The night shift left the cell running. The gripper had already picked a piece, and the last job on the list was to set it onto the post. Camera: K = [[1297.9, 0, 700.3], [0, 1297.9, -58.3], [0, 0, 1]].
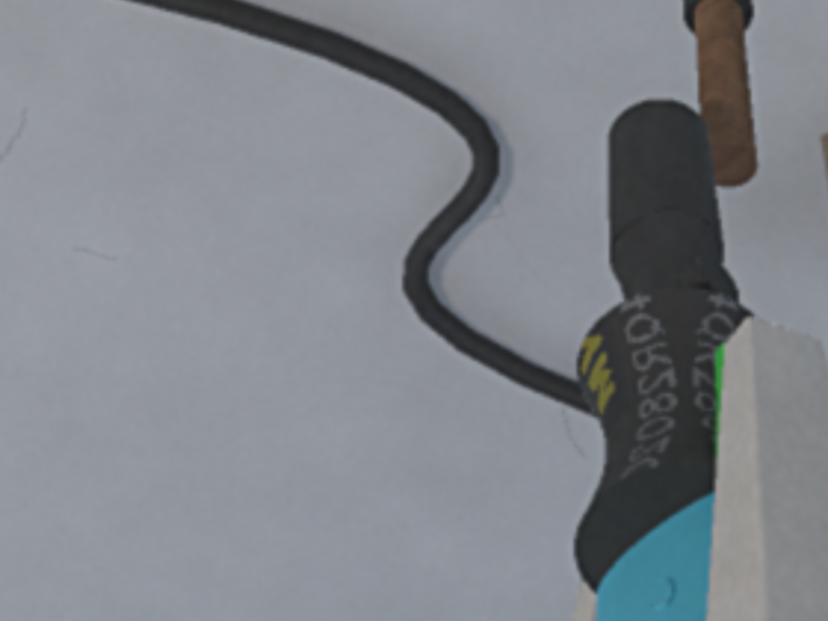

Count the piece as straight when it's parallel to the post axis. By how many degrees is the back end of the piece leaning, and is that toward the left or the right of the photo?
3°, toward the right.

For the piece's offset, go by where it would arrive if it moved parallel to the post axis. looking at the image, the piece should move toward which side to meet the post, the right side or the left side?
the right side

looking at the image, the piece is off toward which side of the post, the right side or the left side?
the left side

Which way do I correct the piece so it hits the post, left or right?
right

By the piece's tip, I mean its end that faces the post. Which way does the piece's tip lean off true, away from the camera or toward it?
Away

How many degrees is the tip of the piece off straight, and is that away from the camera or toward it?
5°, away from the camera

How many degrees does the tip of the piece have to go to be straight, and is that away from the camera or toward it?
5°, toward the camera

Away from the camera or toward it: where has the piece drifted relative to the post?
Toward it

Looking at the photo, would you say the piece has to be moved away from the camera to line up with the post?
Yes
